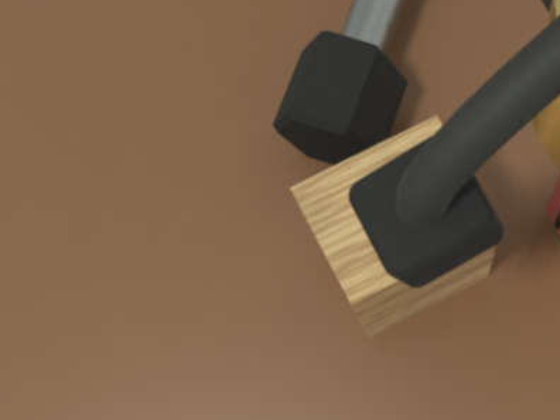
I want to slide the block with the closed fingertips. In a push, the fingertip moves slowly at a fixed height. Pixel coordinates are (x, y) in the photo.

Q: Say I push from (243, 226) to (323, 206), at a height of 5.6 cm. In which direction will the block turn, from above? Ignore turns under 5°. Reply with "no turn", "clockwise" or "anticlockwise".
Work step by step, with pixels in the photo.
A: In the photo, it goes mostly right.
The center of mass is at (399, 236). Projected to the push's height, it's at (397, 223).
The push's line passes above the center of mass.
Pushing right, above the center of mass, turns it clockwise.
Answer: clockwise
